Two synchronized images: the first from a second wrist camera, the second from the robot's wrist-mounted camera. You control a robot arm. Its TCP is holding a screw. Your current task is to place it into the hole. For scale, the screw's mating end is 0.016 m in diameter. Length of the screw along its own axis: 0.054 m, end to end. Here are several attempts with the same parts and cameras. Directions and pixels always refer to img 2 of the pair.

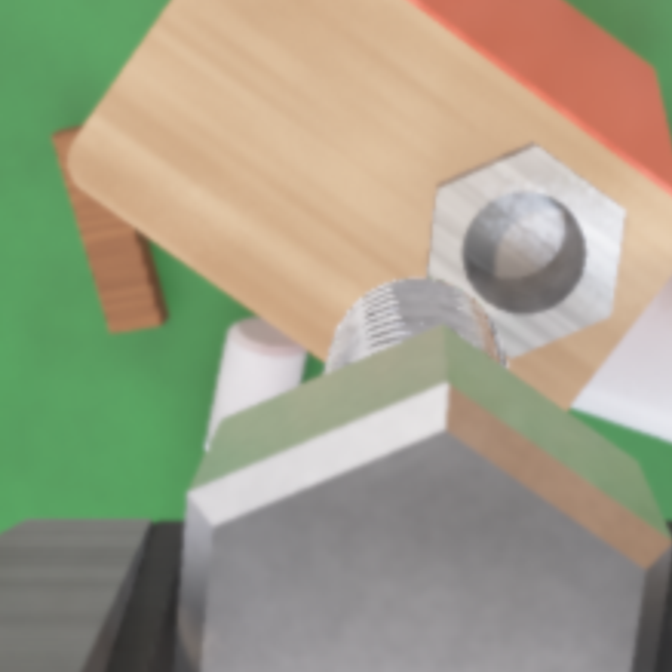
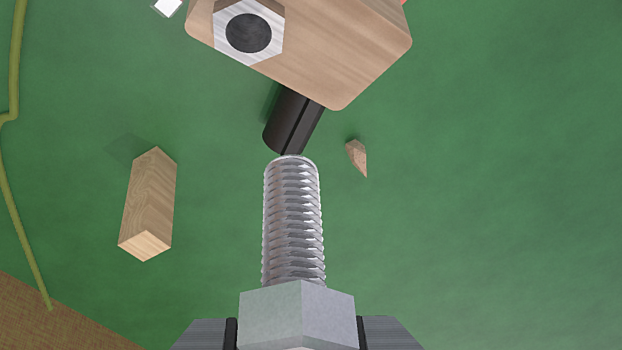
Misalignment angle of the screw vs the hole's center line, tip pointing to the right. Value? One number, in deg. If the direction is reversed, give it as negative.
0
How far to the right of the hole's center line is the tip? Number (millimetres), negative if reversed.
+15
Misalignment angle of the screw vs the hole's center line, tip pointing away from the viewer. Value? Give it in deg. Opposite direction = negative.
+3
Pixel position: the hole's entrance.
(248, 34)
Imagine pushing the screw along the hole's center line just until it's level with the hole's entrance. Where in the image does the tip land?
(287, 35)

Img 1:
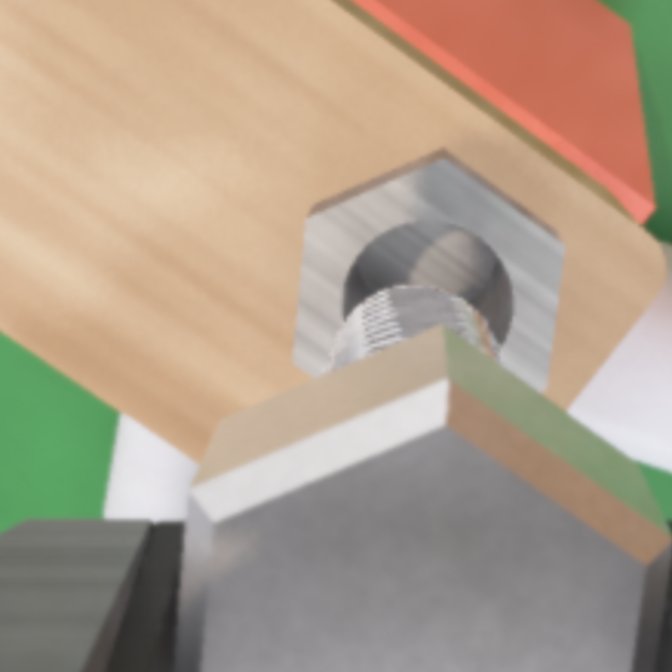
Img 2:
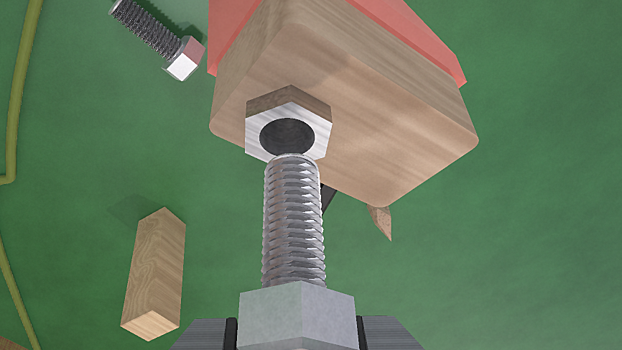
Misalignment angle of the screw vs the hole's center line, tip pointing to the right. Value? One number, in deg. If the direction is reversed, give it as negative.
0
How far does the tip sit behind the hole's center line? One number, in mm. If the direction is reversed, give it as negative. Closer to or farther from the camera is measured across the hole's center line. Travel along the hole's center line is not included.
-2
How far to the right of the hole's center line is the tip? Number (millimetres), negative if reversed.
+1
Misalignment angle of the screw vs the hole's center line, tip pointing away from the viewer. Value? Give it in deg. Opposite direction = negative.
-1
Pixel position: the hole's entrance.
(287, 138)
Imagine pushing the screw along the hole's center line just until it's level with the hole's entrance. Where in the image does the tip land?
(291, 133)

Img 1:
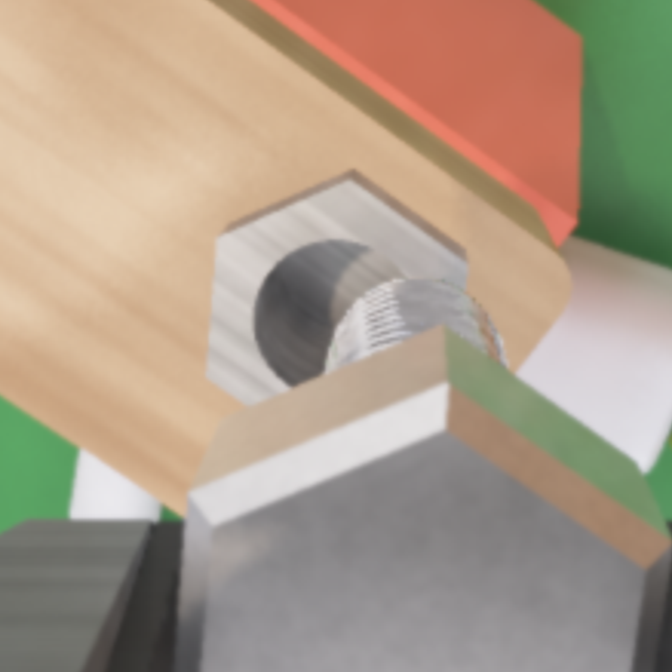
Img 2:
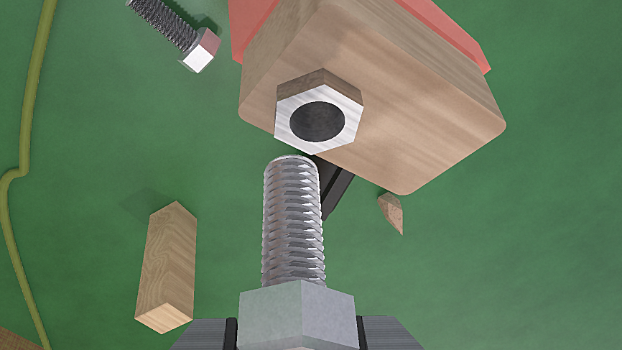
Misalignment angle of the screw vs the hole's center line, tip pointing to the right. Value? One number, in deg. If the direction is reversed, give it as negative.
0
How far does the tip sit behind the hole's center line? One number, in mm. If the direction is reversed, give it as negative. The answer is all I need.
+1
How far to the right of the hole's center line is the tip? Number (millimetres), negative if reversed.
-9
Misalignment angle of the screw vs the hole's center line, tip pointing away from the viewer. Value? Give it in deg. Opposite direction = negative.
0
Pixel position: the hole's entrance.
(317, 122)
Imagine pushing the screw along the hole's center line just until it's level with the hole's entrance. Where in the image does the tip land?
(290, 126)

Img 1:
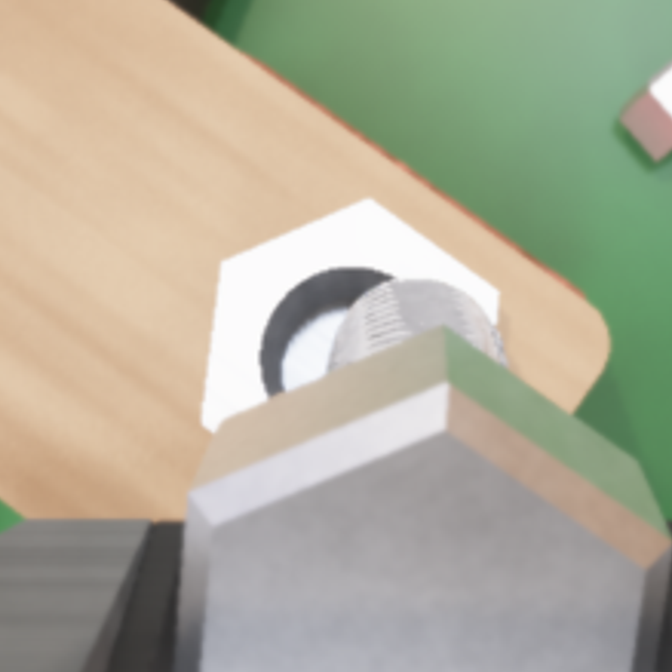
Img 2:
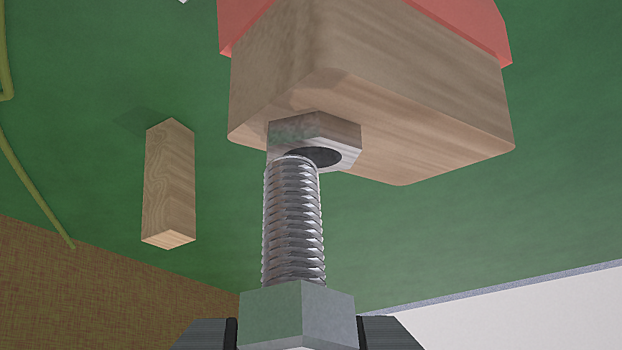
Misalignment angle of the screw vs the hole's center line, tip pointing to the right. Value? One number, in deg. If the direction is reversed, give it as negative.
-1
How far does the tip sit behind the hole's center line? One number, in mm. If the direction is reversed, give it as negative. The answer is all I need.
0
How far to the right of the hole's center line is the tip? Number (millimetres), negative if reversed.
-6
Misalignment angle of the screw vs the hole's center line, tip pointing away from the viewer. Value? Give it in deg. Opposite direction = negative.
+20
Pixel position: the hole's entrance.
(311, 158)
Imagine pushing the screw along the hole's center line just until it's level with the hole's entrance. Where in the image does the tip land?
(291, 158)
